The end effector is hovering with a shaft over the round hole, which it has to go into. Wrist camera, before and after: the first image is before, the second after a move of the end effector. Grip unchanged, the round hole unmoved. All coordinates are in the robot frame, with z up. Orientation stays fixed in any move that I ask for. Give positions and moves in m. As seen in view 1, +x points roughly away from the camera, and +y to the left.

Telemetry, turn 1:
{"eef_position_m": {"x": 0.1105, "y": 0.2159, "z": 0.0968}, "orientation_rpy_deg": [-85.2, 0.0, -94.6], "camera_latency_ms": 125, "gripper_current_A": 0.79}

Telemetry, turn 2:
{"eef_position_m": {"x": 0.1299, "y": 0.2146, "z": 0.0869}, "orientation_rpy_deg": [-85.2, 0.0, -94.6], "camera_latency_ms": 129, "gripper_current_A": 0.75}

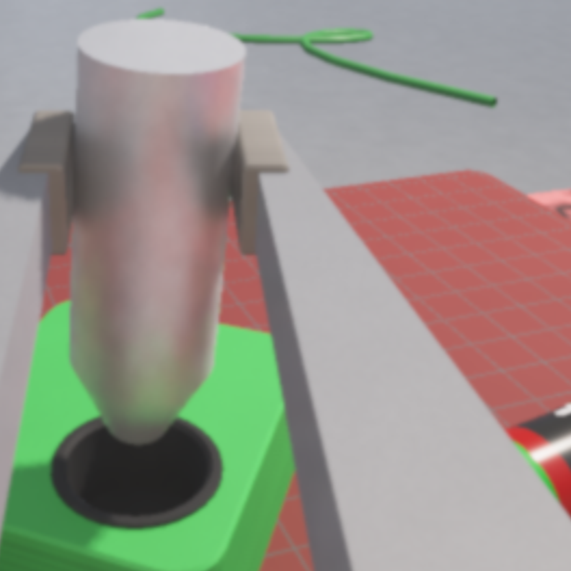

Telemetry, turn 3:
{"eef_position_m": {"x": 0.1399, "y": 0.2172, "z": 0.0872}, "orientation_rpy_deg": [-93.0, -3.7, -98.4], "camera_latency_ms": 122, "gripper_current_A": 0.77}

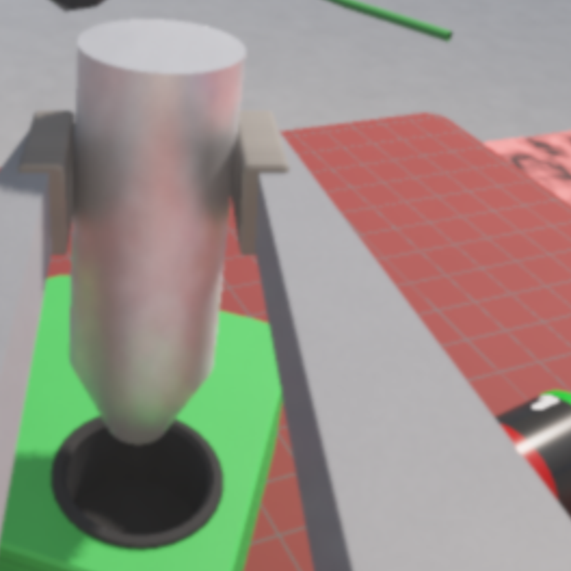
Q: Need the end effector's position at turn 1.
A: {"x": 0.1105, "y": 0.2159, "z": 0.0968}
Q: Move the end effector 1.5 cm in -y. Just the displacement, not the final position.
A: {"x": 0.0000, "y": -0.0150, "z": 0.0000}
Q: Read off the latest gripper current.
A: 0.77 A
